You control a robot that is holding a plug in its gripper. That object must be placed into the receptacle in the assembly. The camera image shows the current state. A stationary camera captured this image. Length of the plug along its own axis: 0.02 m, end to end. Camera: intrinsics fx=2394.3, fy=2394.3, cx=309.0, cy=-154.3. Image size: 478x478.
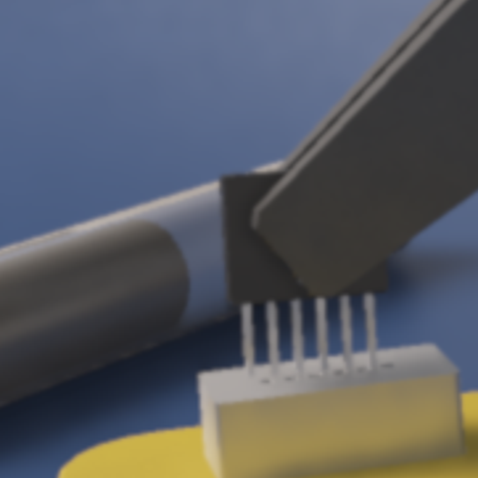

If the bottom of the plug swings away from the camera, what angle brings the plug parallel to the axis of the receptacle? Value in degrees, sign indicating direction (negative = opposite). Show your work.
If it were straight, the plug would be seen about 75° from end-on
It's seen about 82° from end-on
Its top leans 82 - 75 = 7° away from the camera, so its bottom points toward the camera
Final answer: 7
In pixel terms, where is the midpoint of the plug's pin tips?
[312, 370]
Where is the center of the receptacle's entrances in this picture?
[327, 373]
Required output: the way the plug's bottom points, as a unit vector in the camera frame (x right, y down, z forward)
[0.06, 0.99, -0.08]
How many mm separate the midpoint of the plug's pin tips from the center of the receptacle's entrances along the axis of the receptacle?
0.4 mm
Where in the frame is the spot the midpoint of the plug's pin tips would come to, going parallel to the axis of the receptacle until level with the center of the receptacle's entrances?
[312, 375]
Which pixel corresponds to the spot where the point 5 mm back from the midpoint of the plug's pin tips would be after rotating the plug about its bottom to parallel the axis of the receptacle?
[308, 322]
